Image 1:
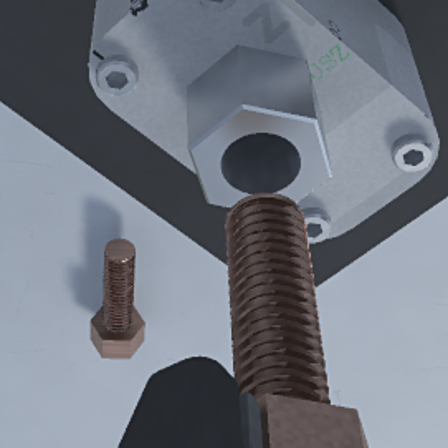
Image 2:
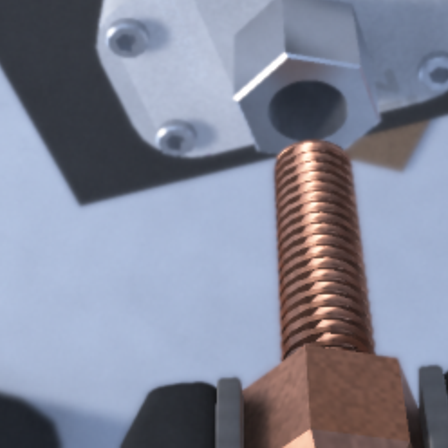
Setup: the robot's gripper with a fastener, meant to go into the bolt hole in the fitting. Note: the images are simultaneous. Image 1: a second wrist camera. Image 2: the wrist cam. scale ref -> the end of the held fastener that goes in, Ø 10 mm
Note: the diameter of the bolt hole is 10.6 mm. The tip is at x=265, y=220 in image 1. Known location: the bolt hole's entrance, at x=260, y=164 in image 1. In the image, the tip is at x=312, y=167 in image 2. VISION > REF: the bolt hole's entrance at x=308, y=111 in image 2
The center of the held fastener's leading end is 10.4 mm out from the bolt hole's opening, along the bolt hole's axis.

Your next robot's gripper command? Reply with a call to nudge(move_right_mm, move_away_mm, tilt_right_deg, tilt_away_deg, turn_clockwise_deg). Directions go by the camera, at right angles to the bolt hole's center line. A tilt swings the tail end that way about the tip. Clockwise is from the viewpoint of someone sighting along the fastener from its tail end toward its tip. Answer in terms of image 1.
nudge(0.1, -0.1, 0, 0, 0)
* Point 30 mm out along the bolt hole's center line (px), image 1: x=278, y=348
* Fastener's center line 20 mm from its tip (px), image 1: x=277, y=351
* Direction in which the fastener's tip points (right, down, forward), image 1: [0.01, -0.51, 0.86]
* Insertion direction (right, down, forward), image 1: [0.01, -0.51, 0.86]
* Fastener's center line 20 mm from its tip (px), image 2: x=323, y=300
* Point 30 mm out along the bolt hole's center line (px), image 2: x=323, y=298
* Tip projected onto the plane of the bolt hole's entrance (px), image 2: x=308, y=110
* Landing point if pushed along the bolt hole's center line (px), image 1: x=259, y=164
